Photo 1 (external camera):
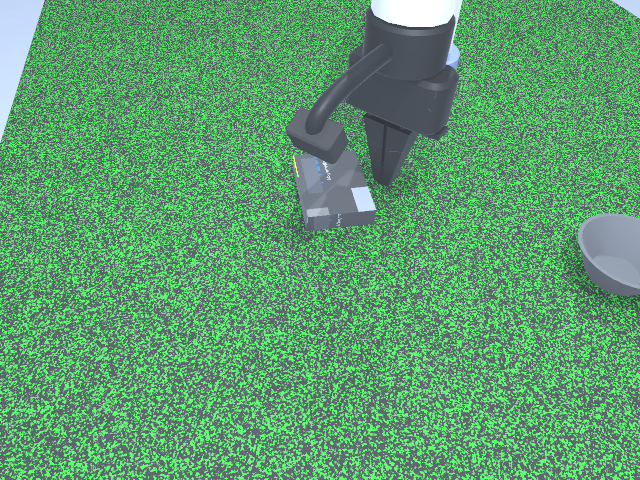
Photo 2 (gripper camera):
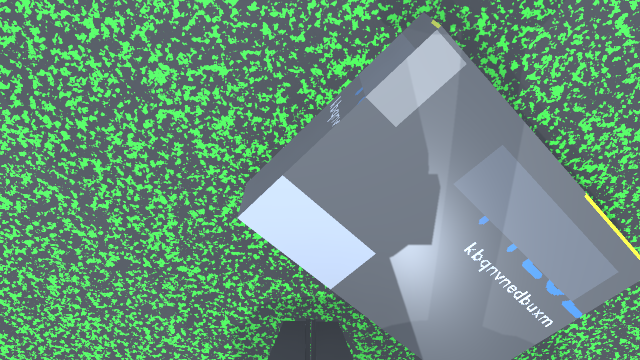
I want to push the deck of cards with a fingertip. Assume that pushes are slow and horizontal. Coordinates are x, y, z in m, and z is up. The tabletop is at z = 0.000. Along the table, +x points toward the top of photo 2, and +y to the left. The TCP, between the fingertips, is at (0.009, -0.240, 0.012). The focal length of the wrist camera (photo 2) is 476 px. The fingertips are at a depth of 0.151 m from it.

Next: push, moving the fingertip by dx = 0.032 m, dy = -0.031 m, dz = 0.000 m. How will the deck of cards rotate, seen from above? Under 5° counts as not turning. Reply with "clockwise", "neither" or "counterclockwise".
neither

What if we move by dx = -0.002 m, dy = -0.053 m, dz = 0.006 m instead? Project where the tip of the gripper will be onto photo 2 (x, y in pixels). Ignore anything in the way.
(483, 353)
